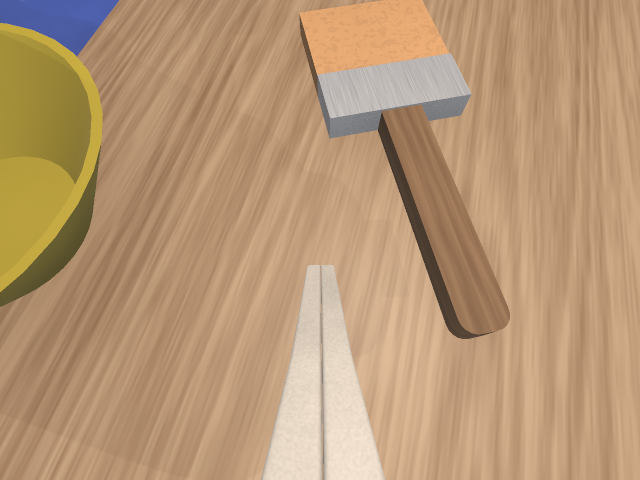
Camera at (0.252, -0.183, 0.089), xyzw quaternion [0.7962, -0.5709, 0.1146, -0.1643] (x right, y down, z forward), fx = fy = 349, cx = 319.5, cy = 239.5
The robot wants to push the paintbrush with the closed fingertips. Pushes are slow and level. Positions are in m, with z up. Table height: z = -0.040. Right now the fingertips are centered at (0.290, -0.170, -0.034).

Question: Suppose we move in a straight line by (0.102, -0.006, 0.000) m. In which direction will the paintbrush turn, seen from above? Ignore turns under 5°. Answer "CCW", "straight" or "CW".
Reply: straight

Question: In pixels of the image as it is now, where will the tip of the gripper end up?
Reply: (401, 80)

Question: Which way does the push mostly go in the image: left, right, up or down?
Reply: up

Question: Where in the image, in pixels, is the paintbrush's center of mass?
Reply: (394, 104)

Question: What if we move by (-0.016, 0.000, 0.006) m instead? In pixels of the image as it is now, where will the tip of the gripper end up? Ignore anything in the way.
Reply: (305, 307)

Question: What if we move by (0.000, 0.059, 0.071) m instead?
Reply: (43, 72)

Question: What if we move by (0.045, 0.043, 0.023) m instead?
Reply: (248, 106)

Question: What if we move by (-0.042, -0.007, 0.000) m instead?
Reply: (298, 393)
